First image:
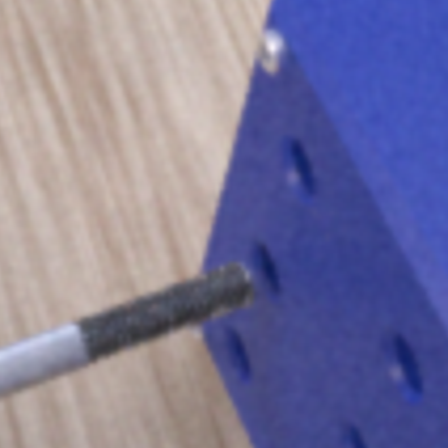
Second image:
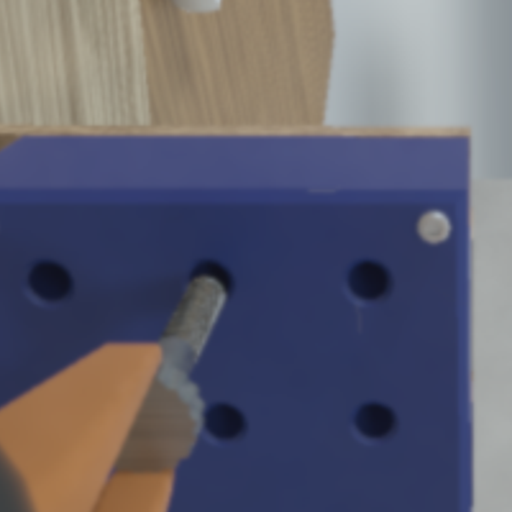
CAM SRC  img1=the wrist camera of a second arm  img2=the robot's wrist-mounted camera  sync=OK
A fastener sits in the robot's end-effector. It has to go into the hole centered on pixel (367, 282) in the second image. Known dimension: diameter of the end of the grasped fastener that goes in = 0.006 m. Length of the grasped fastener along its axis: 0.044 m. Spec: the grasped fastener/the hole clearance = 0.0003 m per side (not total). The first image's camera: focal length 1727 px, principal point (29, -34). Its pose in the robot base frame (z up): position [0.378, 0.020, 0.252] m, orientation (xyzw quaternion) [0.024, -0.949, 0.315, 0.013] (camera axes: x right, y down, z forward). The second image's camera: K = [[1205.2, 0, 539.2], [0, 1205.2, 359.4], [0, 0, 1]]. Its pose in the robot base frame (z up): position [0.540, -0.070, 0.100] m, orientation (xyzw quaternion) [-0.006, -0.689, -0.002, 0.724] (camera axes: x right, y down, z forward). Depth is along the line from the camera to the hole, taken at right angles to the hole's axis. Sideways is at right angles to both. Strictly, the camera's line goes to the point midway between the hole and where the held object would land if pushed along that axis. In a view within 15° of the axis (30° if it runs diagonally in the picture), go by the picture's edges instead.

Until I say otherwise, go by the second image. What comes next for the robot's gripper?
Shift the fastener 22.5 mm right and 11.3 mm to the near side. Then push it straight in.
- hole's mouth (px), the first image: (298, 168)
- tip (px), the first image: (245, 282)
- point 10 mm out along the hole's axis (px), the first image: (218, 194)
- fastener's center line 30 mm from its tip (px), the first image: (24, 364)
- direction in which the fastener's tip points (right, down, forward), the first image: [0.92, -0.28, 0.26]
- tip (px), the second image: (206, 294)
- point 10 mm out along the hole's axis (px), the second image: (362, 304)
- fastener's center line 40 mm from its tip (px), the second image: (145, 412)
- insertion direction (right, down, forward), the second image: [-0.05, -0.40, 0.92]
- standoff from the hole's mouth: 3.2 mm
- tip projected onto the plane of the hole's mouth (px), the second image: (210, 287)
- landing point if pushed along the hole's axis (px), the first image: (268, 274)
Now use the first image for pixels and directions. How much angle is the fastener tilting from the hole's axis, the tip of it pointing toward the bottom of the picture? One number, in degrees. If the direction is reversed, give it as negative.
-2
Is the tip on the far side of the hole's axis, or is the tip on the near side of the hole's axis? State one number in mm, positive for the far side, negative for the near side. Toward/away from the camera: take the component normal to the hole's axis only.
22.8
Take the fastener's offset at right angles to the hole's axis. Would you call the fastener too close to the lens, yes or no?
No
